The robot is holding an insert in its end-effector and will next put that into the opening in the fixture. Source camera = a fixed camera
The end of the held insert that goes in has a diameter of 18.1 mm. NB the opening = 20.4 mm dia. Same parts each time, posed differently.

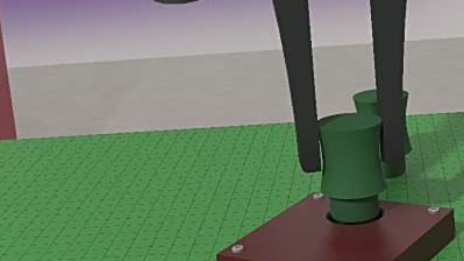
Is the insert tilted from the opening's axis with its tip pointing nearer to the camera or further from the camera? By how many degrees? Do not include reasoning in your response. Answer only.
0°
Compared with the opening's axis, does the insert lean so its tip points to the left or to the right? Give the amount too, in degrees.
0°
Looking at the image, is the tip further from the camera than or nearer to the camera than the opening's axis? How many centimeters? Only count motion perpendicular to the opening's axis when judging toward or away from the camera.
0.00 cm
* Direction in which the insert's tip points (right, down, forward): [0.08, 0.97, 0.22]

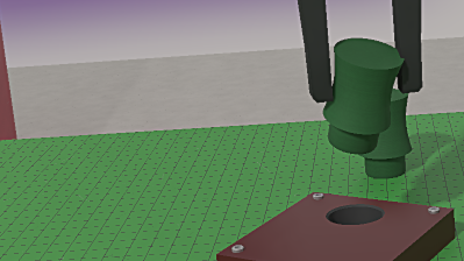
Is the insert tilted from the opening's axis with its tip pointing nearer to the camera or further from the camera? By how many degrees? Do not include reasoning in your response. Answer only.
13° further
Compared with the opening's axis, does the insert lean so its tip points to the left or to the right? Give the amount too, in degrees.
13° left
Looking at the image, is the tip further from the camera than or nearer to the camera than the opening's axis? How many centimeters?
0.57 cm nearer
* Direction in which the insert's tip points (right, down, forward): [-0.14, 0.89, 0.44]

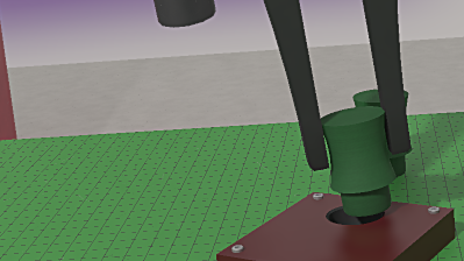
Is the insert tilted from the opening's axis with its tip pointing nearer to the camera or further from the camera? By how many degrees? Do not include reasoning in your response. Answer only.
1° nearer
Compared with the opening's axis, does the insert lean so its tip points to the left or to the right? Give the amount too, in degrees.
6° right
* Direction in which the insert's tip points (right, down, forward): [0.18, 0.96, 0.19]

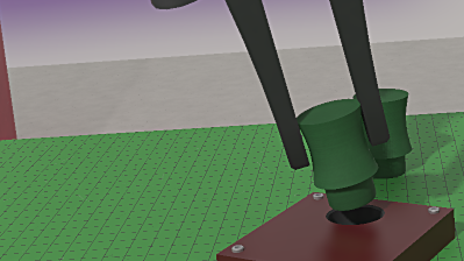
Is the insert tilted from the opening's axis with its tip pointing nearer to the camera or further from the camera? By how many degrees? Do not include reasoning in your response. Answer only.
2° further
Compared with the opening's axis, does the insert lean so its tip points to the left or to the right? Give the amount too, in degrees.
11° right
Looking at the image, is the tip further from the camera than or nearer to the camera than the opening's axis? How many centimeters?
0.04 cm further
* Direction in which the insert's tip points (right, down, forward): [0.27, 0.93, 0.24]

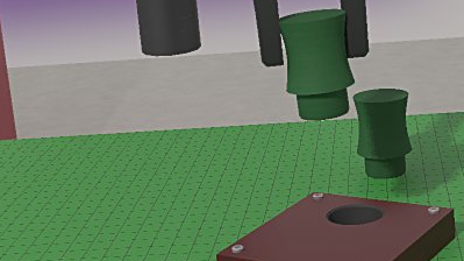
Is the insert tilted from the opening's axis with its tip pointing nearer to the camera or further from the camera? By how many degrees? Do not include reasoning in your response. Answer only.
1° nearer
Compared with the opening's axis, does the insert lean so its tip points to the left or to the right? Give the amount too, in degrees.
3° right
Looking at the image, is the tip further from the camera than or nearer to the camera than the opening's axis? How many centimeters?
0.81 cm nearer
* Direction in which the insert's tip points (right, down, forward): [0.14, 0.97, 0.19]

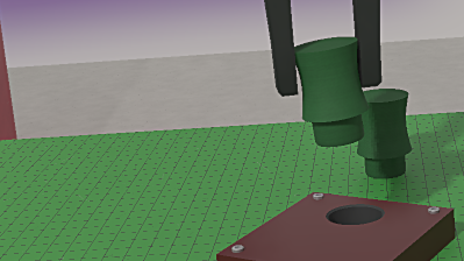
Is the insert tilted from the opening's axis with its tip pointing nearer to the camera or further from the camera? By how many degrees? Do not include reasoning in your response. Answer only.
1° nearer
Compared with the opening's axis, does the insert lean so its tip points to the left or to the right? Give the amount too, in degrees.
5° right
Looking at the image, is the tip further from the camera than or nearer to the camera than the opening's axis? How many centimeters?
0.28 cm nearer
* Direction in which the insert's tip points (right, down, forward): [0.17, 0.97, 0.19]

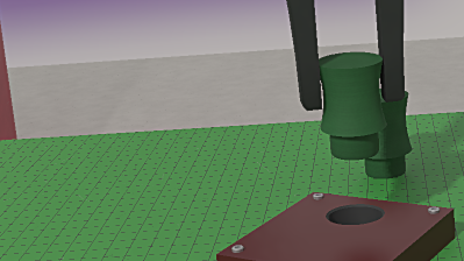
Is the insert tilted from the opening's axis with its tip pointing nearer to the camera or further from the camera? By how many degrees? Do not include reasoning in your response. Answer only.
2° further
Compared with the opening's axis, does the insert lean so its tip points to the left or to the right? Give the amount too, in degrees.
0°
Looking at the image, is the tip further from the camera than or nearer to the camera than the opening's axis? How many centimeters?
0.68 cm further
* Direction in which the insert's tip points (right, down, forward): [0.08, 0.97, 0.25]

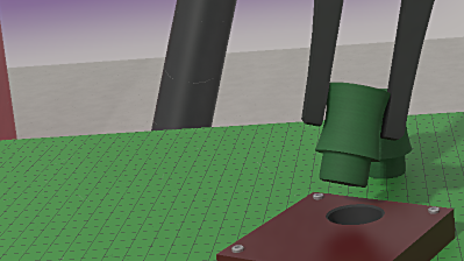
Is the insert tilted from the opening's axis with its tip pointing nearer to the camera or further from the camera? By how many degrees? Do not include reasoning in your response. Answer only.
22° nearer
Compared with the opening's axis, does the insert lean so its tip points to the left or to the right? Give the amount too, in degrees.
14° left
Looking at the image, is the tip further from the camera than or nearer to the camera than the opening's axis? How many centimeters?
0.08 cm further
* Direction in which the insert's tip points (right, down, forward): [-0.17, 0.97, -0.16]
